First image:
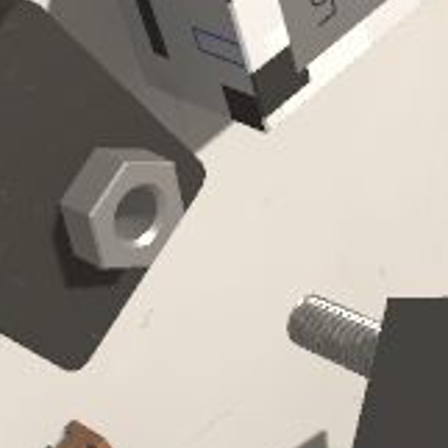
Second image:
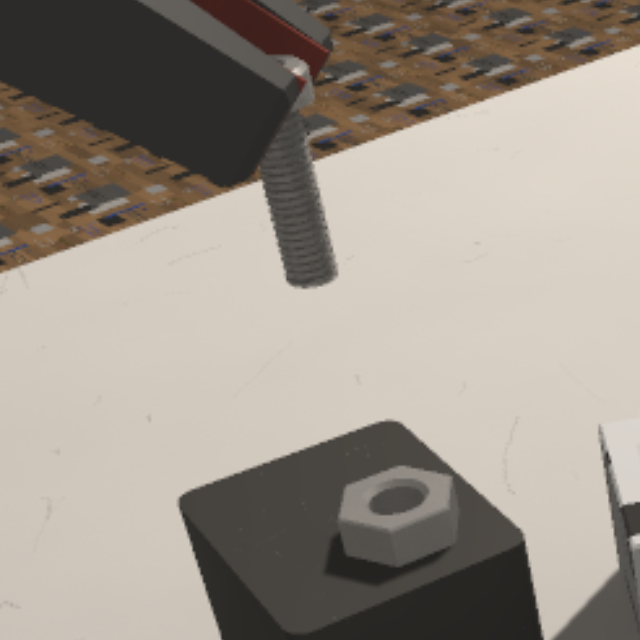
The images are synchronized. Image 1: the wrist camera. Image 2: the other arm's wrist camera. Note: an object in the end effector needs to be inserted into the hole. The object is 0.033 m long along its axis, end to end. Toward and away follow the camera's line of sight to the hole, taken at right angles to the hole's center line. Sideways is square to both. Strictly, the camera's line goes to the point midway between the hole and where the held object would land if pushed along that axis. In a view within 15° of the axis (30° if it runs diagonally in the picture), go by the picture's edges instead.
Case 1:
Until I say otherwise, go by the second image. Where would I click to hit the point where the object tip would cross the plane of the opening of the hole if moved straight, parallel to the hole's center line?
[367, 497]

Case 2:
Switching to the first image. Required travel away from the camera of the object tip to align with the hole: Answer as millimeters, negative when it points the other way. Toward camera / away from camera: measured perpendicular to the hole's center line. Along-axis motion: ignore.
3

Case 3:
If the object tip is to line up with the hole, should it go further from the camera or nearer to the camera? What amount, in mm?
3 mm further

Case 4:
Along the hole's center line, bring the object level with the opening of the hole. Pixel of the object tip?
[117, 228]

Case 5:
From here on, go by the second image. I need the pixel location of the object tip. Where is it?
[312, 278]

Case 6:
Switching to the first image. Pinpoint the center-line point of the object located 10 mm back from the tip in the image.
[356, 342]

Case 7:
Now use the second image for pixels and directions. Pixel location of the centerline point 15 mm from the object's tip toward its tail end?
[290, 185]

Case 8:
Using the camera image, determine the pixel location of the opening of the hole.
[395, 496]

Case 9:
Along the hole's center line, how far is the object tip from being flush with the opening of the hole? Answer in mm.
40 mm

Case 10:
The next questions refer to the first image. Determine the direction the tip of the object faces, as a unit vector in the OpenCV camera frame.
[-0.78, -0.33, 0.53]

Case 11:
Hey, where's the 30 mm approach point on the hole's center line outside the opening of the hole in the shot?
[275, 280]

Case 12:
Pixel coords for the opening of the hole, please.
[139, 216]

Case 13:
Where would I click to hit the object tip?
[304, 318]

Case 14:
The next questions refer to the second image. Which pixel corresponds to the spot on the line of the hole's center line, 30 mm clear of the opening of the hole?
[357, 336]
